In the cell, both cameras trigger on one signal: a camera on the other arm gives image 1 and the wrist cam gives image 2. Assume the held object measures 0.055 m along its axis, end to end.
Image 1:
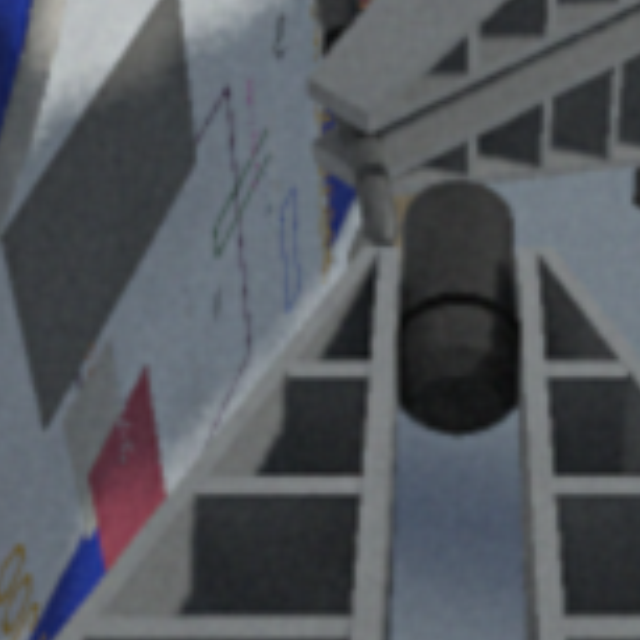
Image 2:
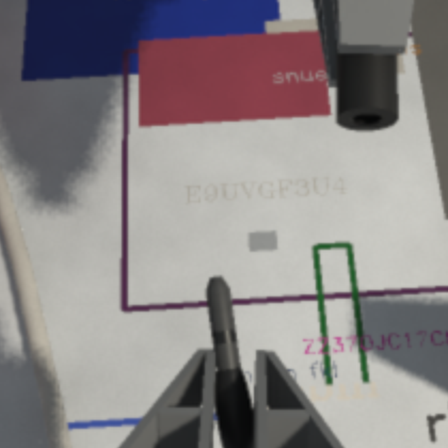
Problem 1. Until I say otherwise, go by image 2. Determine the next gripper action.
Tilt the held object's tail end 9° left and 11° to the near side, pivoting on its tip. Move the held object 25.8 mm right and 7.1 mm to the near side. Then slide it straight in.
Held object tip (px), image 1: (384, 246)
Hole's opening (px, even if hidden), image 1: (458, 223)
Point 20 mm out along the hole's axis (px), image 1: (458, 103)
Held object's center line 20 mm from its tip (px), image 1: (360, 127)
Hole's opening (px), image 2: (366, 119)
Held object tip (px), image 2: (215, 276)
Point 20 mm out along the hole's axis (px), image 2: (367, 233)
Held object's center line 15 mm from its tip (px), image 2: (227, 361)
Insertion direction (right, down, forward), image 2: [0.02, -0.98, 0.19]
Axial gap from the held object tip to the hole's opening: 26.3 mm
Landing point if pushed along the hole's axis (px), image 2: (220, 133)
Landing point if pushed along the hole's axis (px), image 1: (375, 409)

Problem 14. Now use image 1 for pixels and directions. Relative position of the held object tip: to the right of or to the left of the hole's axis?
Left

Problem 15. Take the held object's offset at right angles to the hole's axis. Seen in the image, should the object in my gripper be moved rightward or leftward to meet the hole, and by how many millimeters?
Rightward, 7.7 mm

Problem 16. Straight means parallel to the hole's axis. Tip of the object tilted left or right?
Right

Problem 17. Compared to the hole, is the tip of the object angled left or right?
Right.
